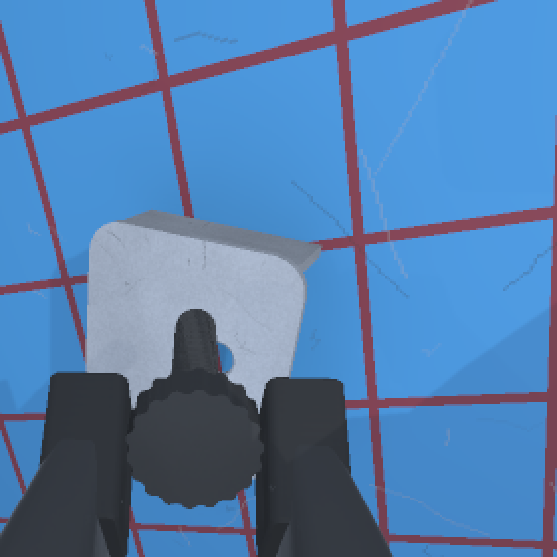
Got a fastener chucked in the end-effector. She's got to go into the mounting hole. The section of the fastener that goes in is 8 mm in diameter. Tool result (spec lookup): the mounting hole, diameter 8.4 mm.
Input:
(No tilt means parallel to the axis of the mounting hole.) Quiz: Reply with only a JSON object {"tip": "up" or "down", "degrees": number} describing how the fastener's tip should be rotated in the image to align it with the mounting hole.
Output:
{"tip": "down", "degrees": 3}
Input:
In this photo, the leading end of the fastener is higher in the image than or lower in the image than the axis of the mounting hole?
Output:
higher
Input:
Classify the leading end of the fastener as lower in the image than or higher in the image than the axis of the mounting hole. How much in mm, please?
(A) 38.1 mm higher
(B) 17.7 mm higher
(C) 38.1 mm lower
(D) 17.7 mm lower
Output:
B
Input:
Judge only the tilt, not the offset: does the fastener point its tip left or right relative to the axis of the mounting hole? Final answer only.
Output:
left
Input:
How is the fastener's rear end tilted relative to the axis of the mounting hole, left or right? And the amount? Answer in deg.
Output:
22° right
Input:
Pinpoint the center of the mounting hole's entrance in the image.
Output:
(216, 359)
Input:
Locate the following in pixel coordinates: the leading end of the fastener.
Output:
(195, 327)
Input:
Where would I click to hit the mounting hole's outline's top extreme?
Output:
(216, 343)
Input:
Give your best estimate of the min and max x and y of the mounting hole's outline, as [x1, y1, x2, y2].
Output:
[200, 343, 232, 375]
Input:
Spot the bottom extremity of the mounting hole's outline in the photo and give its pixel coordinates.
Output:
(215, 375)
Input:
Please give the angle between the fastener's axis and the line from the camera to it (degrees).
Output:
21
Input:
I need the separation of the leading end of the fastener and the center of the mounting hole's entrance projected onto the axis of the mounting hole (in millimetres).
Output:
29.3
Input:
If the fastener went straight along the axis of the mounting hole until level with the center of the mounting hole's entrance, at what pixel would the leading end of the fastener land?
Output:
(243, 289)
